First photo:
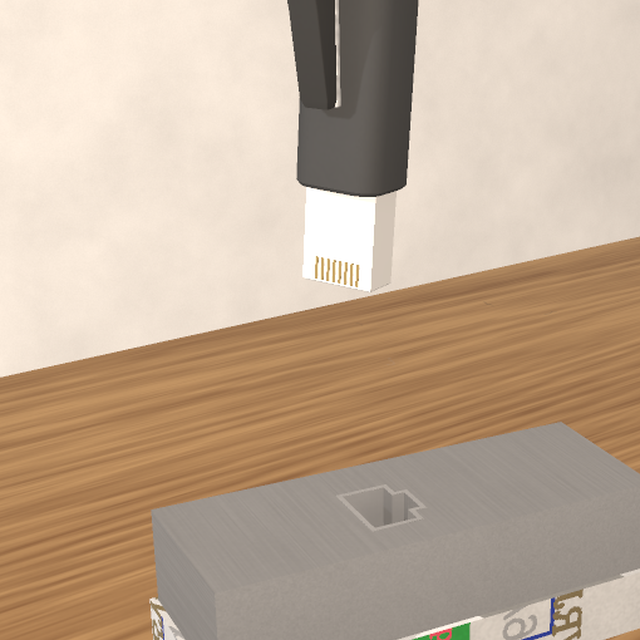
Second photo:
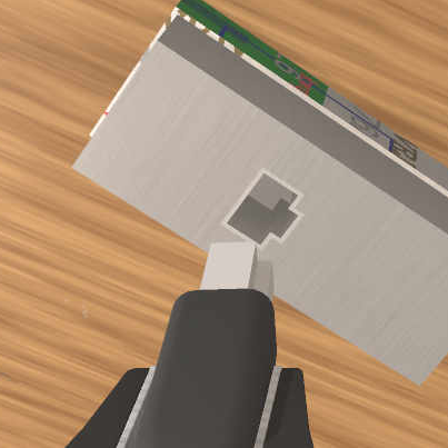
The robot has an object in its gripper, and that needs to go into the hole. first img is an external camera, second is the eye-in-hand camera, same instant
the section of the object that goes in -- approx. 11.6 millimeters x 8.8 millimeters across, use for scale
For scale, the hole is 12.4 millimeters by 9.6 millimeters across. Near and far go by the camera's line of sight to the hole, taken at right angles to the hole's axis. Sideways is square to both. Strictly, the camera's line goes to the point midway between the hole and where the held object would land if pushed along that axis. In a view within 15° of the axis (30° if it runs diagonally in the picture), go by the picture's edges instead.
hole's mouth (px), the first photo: (379, 507)
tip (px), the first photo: (347, 281)
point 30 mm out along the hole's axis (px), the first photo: (377, 332)
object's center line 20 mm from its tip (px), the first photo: (353, 152)
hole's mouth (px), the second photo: (262, 209)
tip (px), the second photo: (236, 275)
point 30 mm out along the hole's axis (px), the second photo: (234, 289)
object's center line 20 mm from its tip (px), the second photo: (221, 350)
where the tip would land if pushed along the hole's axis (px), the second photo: (270, 178)
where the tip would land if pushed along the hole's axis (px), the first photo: (351, 495)
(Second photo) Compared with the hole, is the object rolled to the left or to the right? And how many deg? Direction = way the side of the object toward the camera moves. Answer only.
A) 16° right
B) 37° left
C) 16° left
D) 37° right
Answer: B
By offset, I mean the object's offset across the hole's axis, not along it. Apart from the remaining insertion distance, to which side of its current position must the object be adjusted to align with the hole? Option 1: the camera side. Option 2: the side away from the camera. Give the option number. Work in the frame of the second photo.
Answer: 2
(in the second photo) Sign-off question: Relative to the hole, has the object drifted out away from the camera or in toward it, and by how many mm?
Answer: In toward the camera, 6 mm
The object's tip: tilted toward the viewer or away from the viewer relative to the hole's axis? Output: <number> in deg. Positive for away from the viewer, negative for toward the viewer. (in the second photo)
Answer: -1
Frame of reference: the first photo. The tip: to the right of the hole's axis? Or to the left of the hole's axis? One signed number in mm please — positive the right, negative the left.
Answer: -5
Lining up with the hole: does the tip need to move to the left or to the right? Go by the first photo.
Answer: right
